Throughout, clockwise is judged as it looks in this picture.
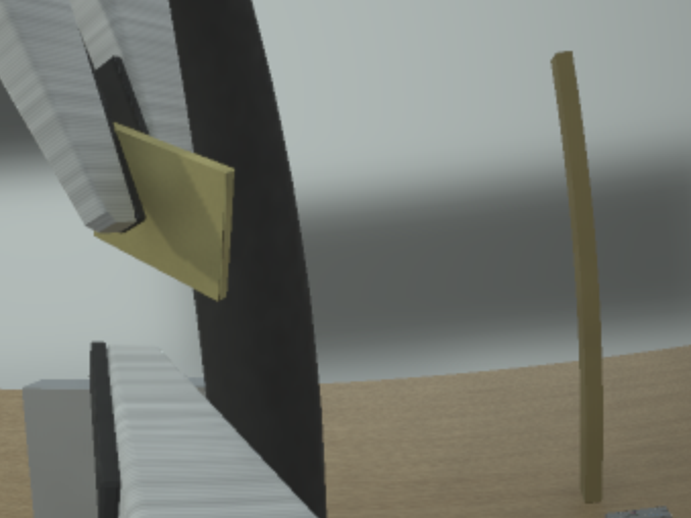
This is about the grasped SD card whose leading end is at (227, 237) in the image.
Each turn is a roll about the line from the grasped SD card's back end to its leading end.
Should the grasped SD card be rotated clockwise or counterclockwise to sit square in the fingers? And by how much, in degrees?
clockwise, 19.6°
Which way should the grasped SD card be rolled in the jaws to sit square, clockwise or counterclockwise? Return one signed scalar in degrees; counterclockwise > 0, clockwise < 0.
-19.6
